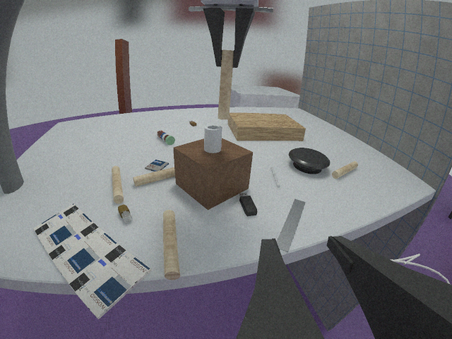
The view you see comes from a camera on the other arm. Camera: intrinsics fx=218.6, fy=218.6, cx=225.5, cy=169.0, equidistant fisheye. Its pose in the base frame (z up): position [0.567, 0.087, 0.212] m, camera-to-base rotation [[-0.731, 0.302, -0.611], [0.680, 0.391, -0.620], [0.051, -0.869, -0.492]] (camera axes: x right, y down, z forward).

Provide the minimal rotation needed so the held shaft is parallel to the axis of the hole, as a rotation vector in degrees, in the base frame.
[-1, 3, 0]
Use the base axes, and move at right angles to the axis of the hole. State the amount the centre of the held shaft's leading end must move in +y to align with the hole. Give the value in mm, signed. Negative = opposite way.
-5.9
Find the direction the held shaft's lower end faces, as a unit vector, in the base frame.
[0.04, 0.02, -1.00]
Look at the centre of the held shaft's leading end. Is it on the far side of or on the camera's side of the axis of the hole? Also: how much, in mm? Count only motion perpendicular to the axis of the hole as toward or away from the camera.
Hard to tell from this view: probably between 2.0 mm to the camera's side and 18.0 mm to the far side. I'd look again from closer, or from another side.
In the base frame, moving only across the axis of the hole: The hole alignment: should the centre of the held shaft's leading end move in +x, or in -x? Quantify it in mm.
+x, 14.3 mm
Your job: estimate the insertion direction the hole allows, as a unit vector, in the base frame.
[0.00, 0.00, -1.00]
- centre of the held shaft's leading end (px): (223, 118)
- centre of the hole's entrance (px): (213, 127)
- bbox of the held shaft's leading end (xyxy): [217, 117, 228, 119]
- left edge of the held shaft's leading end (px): (217, 118)
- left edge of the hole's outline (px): (207, 126)
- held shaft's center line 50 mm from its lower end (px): (225, 85)
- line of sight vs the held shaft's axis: 76 deg
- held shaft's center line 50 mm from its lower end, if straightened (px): (225, 85)
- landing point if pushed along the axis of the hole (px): (222, 126)
